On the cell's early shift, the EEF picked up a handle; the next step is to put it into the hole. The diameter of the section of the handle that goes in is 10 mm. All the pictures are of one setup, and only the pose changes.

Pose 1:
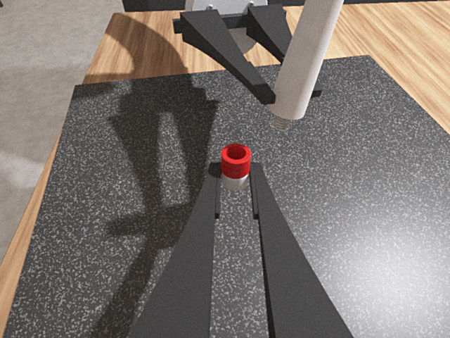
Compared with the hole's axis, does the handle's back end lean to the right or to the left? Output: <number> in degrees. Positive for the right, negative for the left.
8

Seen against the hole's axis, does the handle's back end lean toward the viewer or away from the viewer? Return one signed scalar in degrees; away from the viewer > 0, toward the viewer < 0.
3

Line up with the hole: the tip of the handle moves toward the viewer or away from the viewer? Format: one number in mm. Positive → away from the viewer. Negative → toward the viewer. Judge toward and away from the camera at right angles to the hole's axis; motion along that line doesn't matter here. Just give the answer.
-22.4

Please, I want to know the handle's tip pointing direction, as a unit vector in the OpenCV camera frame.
[-0.15, 0.70, 0.70]

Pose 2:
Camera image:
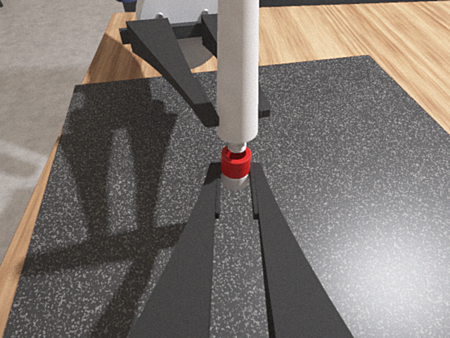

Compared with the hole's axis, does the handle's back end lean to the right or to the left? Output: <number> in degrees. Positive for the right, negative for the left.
-2

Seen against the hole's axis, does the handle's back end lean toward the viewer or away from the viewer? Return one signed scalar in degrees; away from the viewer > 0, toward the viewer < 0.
-1

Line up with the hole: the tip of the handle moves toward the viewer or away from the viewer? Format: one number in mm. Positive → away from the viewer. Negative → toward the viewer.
0.6

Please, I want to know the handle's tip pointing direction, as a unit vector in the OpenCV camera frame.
[0.02, 0.69, 0.73]

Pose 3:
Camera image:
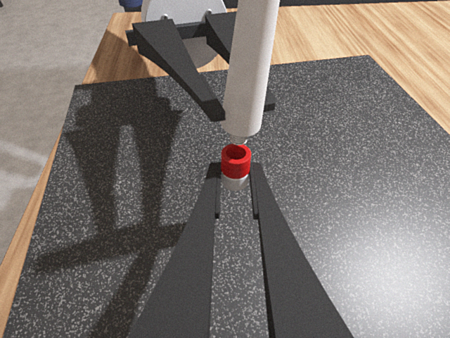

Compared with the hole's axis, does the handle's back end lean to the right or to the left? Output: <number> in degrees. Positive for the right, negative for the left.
4

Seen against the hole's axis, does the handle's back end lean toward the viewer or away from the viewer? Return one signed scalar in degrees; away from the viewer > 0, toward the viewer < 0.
-3

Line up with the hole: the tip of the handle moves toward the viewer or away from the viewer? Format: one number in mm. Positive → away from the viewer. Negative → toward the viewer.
-4.9

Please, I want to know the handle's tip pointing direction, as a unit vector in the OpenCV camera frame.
[-0.07, 0.64, 0.76]

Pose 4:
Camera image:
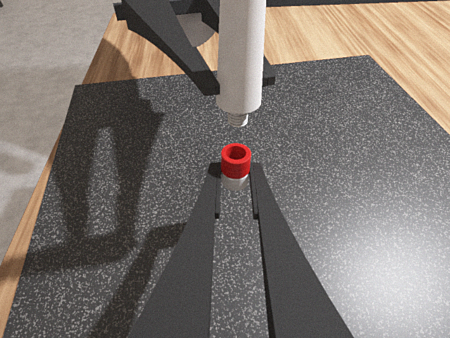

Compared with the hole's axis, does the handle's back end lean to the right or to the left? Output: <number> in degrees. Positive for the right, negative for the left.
0

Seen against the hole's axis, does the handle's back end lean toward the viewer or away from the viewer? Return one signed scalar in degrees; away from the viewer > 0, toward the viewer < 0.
0

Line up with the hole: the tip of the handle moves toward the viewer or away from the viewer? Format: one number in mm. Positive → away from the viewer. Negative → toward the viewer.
0.0

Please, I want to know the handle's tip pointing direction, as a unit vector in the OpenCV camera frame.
[0.00, 0.69, 0.72]

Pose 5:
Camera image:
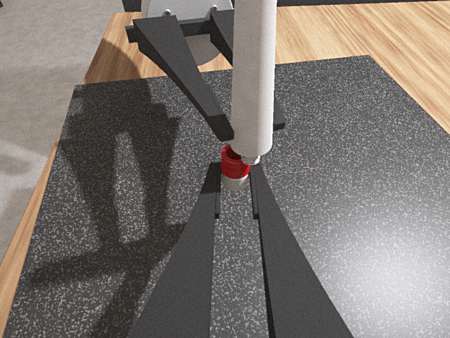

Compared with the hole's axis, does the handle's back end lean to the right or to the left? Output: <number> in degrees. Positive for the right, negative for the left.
-3

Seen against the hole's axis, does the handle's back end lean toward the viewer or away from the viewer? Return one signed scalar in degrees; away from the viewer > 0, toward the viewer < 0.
-1

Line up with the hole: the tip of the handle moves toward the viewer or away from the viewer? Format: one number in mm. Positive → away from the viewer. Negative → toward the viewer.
5.3

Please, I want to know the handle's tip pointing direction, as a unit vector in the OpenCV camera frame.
[0.05, 0.68, 0.73]

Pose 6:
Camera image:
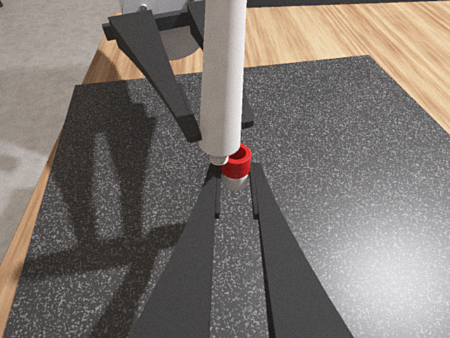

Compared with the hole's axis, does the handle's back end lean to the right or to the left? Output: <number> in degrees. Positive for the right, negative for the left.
3

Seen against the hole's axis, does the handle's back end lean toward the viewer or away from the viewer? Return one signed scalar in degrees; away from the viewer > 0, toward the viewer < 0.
1

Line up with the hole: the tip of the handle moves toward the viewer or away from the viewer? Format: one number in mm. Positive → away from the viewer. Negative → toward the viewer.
5.9

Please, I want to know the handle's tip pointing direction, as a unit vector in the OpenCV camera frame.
[-0.05, 0.70, 0.71]

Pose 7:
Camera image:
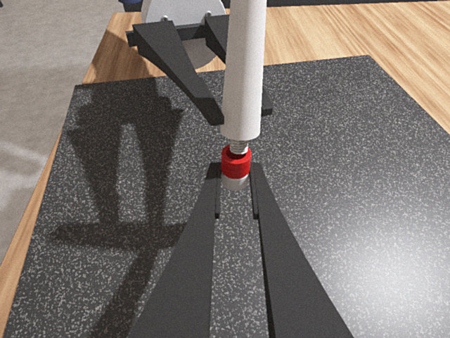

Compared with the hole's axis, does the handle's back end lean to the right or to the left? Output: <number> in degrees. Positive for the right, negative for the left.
1

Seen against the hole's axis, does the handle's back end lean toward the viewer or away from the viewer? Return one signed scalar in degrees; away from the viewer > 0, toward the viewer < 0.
11

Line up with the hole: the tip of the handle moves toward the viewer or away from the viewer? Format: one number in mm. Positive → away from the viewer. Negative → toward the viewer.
-1.3

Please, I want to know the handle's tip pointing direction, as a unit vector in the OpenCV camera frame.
[-0.03, 0.82, 0.58]

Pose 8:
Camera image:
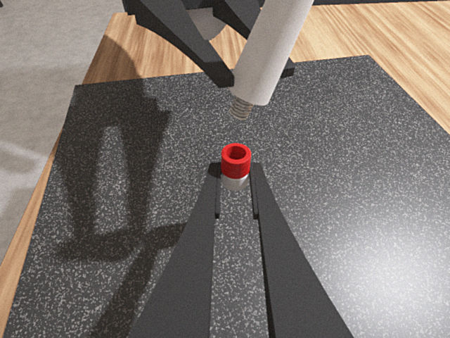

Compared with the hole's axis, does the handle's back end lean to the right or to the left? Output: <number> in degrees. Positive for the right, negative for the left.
20

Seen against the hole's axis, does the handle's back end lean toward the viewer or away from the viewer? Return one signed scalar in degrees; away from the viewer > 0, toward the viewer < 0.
9

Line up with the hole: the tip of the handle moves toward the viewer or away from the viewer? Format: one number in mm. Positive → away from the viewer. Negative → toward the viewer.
0.0

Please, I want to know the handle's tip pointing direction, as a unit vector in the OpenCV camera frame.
[-0.36, 0.73, 0.58]
